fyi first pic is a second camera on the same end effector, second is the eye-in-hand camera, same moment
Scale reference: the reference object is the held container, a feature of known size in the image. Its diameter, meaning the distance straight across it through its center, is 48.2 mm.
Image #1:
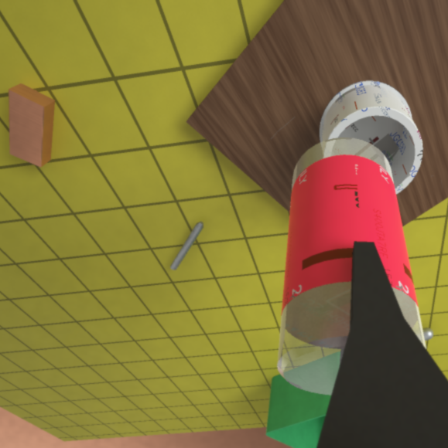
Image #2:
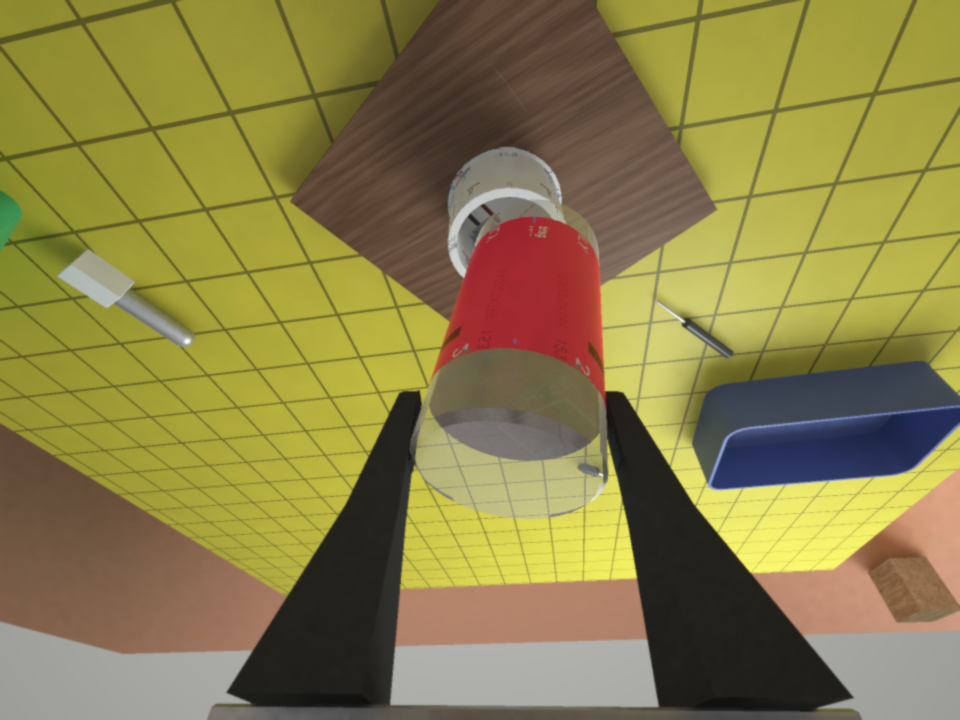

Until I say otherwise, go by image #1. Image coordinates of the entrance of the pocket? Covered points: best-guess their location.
(372, 159)

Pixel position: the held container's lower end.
(341, 180)

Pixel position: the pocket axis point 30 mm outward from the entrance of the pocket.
(379, 184)

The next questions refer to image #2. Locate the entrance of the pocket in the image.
(507, 245)

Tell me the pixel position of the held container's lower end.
(535, 255)

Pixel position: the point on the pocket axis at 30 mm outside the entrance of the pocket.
(510, 281)

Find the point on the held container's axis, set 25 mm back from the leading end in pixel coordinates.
(530, 293)

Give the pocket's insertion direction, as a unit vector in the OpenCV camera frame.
[0.01, -0.72, 0.69]

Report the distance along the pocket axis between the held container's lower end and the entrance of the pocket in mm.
42.3 mm

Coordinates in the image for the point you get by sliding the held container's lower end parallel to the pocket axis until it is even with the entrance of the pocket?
(527, 205)

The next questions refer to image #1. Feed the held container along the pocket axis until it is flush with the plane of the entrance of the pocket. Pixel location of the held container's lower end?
(338, 144)

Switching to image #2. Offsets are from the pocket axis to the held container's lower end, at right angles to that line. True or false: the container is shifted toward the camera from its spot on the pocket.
True

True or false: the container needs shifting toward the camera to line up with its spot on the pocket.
False

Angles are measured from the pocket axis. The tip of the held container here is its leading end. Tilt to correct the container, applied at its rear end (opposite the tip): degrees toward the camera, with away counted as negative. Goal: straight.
-2°

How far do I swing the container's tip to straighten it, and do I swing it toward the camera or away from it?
2°, toward the camera

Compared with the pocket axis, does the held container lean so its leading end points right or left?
Right
